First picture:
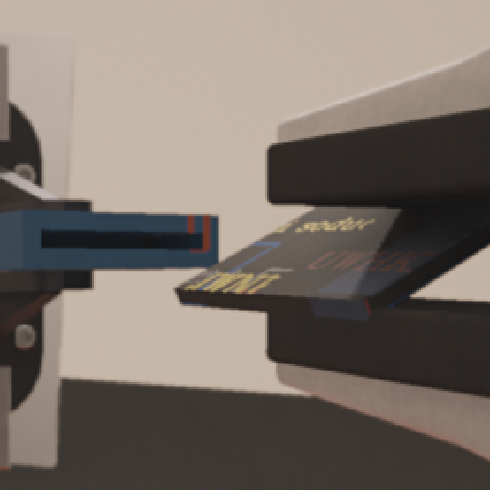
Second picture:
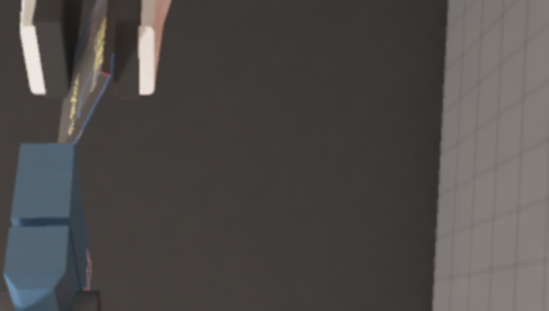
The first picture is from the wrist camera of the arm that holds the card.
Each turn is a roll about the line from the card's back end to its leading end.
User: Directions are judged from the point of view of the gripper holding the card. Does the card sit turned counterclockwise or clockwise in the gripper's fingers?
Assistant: Counterclockwise
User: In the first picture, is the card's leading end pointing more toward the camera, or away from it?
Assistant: Away
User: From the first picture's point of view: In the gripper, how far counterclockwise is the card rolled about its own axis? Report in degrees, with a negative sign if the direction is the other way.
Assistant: 26.1
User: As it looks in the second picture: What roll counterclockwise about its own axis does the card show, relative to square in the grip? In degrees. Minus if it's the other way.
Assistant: -26.1
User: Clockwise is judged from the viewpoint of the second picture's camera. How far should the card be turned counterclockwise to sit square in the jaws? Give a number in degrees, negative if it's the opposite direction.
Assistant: 26.1
